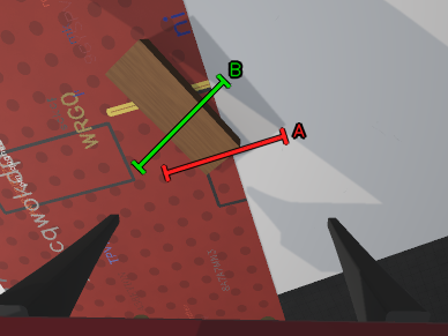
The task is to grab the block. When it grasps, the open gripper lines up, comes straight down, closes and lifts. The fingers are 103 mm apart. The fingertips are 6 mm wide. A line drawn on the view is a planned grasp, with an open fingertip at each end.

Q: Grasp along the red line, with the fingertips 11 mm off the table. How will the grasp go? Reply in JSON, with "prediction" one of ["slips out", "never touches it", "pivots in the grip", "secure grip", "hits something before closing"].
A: {"prediction": "slips out"}
